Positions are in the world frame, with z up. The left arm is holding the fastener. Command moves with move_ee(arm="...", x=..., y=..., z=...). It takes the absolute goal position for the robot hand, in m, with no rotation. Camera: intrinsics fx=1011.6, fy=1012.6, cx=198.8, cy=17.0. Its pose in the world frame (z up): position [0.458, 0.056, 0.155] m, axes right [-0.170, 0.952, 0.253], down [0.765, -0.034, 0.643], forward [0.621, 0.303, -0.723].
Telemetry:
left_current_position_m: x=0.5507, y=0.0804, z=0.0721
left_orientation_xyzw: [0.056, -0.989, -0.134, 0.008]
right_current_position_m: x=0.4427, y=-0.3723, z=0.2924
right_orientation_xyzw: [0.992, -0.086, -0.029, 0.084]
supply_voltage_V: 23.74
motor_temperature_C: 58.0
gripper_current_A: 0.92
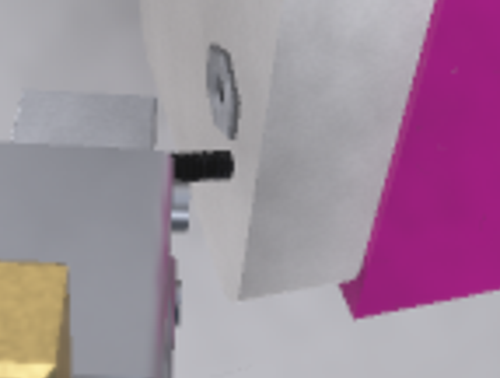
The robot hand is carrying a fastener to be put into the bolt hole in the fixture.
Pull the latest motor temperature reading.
58.0 C
